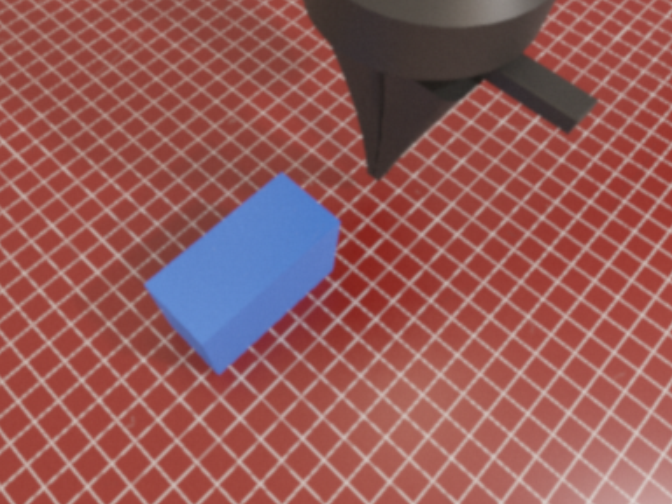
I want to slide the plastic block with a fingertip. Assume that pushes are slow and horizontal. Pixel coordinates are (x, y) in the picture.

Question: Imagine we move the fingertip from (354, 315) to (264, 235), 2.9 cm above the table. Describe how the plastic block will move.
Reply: It slides, and turns counterclockwise by about 35° (seen from above).
